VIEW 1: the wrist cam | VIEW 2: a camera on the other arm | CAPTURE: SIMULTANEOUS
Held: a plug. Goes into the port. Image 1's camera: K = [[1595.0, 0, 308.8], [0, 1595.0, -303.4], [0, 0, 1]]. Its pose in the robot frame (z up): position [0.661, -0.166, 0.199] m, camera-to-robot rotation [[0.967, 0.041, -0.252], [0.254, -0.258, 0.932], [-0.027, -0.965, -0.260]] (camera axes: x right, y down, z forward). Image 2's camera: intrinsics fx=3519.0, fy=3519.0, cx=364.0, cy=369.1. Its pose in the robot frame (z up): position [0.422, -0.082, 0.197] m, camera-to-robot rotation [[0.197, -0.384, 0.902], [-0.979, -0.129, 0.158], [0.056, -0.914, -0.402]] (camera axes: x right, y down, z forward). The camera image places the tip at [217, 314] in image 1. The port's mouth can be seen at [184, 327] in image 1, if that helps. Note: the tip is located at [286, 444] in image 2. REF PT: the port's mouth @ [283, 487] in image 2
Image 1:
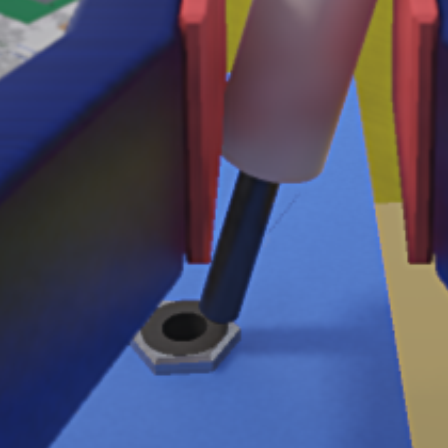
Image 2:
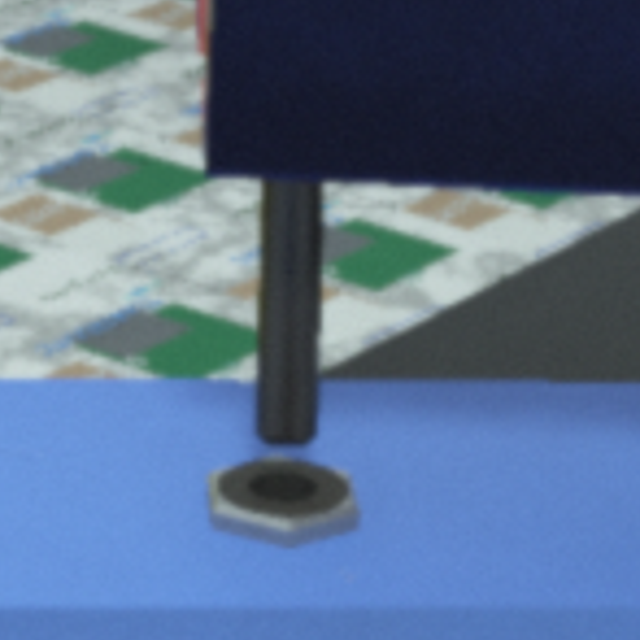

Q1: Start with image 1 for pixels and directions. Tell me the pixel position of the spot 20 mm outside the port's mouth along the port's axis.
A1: [174, 137]
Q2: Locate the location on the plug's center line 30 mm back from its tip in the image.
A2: [304, 32]
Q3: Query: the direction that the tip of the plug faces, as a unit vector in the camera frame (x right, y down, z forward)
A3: [-0.27, 0.93, 0.24]
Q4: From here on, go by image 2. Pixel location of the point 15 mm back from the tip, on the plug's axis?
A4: [292, 203]
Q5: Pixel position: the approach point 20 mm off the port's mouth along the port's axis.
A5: [298, 184]
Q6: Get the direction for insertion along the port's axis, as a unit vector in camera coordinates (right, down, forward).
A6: [-0.06, 0.91, 0.40]
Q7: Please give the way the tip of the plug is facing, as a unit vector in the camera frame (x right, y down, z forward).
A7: [-0.03, 0.99, 0.11]
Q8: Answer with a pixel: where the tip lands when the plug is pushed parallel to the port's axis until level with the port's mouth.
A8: [284, 465]
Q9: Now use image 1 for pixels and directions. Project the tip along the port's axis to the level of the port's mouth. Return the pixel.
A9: [218, 328]
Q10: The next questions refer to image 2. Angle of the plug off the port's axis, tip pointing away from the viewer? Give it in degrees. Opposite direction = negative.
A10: -17
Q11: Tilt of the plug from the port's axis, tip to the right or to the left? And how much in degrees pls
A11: Right, 1°
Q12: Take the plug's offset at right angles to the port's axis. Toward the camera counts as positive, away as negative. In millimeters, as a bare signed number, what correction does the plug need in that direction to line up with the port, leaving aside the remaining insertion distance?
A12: 3.2
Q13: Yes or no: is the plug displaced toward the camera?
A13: No
